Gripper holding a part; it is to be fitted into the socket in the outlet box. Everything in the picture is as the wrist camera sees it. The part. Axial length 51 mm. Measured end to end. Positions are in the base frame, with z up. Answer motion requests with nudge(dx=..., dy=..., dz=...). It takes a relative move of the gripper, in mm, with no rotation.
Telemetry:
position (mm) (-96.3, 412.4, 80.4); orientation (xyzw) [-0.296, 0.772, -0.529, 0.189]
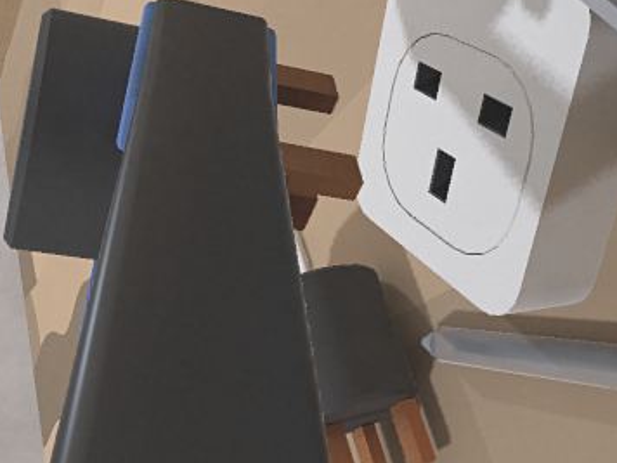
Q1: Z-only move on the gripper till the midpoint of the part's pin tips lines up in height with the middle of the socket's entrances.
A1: nudge(dx=0.0, dy=0.0, dz=-36.6)
